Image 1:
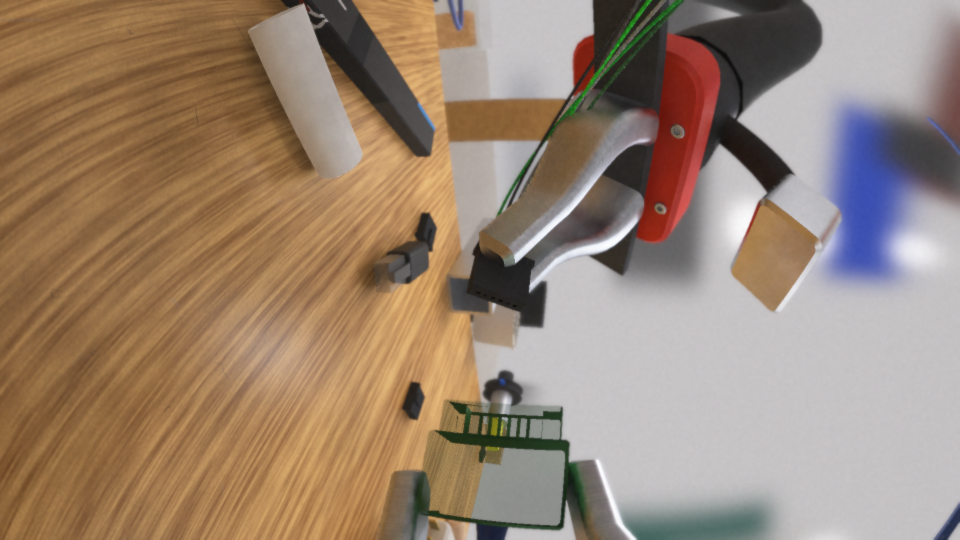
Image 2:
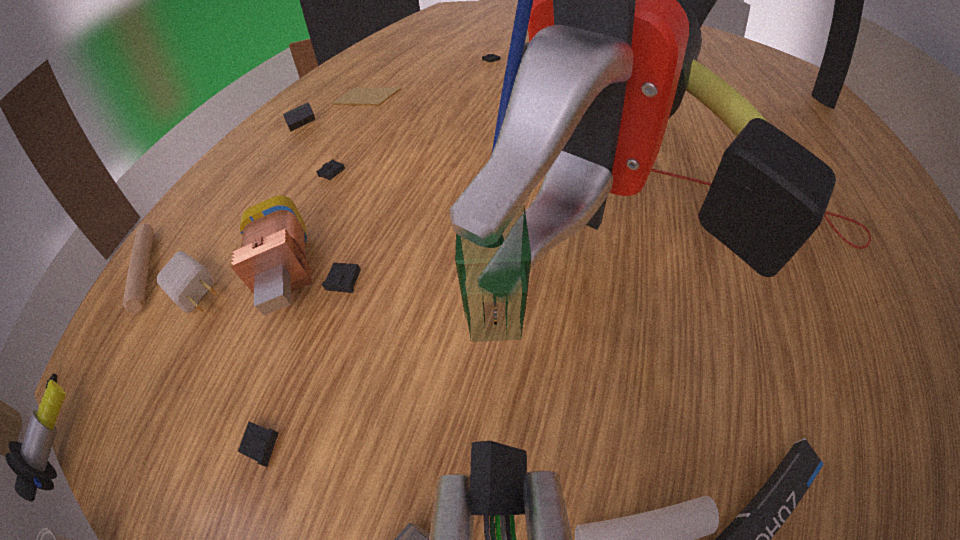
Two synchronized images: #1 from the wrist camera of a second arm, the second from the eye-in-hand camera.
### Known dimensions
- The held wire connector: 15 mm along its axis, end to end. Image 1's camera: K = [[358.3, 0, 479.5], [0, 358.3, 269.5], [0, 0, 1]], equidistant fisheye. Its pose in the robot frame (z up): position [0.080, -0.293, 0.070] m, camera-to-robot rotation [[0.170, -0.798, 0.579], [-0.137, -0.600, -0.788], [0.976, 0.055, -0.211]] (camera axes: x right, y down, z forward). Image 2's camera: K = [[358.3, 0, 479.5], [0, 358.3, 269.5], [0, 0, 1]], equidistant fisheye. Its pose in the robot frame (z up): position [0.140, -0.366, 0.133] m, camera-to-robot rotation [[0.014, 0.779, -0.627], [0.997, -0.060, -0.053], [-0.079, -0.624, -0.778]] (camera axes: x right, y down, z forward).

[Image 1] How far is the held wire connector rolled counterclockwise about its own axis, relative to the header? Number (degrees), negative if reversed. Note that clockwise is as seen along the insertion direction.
31
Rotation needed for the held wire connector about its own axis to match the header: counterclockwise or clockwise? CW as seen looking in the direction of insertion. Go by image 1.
clockwise
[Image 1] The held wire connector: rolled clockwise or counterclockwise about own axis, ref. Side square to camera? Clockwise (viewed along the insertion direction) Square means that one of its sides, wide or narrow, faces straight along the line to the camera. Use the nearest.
counterclockwise
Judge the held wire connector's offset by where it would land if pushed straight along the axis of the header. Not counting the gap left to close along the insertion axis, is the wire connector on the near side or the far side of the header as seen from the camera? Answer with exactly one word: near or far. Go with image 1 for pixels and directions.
far
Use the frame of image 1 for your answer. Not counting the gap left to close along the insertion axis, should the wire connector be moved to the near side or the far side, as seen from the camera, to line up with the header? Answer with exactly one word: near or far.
near
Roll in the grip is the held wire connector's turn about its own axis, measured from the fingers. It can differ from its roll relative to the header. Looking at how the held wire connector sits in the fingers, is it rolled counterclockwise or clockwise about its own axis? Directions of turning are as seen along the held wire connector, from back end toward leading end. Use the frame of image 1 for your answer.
counterclockwise
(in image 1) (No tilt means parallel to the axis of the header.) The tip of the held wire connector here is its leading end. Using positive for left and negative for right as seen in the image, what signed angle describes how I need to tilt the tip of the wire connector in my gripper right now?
-2°
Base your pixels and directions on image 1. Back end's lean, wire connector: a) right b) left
a
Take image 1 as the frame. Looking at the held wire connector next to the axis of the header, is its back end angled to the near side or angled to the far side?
far side
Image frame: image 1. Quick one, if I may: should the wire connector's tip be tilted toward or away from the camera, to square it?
Away
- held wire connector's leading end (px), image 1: [496, 299]
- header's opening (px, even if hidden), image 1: [505, 411]
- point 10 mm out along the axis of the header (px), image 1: [510, 368]
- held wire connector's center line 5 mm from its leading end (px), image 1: [499, 283]
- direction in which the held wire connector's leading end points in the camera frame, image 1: [-0.17, 0.77, -0.62]
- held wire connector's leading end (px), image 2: [500, 446]
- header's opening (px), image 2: [495, 320]
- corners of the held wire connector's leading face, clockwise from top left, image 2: [471, 441], [490, 439], [526, 450], [509, 451]
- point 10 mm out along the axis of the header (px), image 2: [497, 360]
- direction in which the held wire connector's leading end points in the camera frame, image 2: [0.03, -0.79, 0.62]
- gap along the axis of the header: 28.0 mm
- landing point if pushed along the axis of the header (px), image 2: [496, 329]
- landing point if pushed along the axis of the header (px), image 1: [483, 409]
